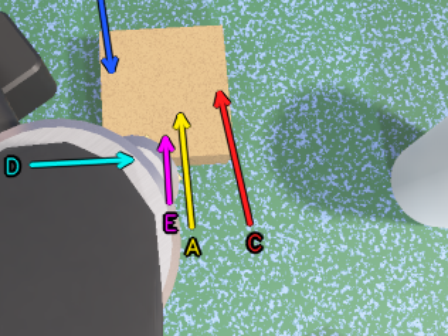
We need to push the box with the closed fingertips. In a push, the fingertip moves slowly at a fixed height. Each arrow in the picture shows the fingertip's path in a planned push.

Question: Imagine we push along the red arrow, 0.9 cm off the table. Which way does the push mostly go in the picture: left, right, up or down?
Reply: up

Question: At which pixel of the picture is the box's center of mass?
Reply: (163, 98)

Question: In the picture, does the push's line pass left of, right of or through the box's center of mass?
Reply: Right of it

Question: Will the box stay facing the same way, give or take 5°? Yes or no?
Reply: No
